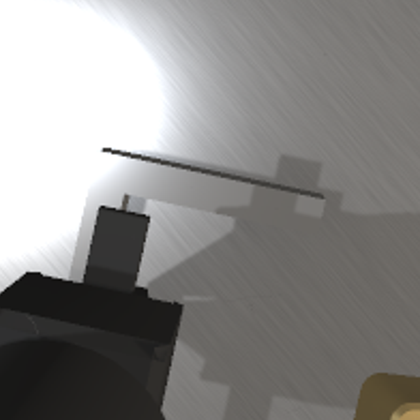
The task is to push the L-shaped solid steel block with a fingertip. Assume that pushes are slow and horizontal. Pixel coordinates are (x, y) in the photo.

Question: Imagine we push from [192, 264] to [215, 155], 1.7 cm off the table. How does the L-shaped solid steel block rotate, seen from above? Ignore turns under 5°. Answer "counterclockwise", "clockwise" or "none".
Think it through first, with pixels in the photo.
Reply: In the photo, it goes mostly up.
The center of mass is at [167, 213].
The push's line passes right of the center of mass.
Pushing up, right of the center of mass, turns it counterclockwise.
Answer: counterclockwise
